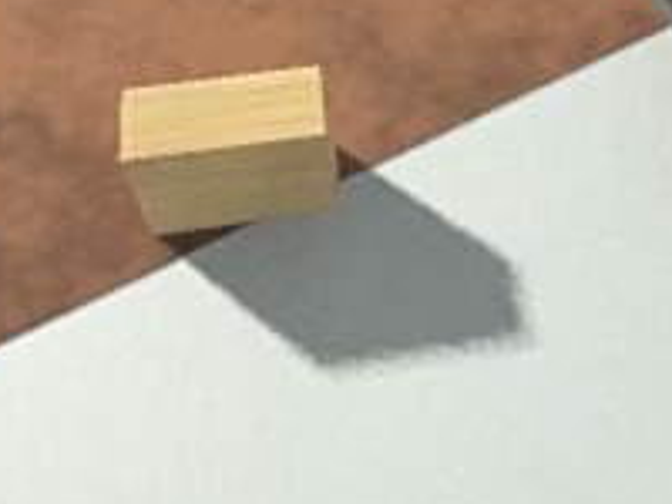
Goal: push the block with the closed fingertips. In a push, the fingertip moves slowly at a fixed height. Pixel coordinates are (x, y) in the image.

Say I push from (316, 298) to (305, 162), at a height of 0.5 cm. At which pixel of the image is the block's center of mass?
(235, 151)

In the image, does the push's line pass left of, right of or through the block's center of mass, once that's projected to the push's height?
Right of it

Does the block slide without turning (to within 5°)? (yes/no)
no
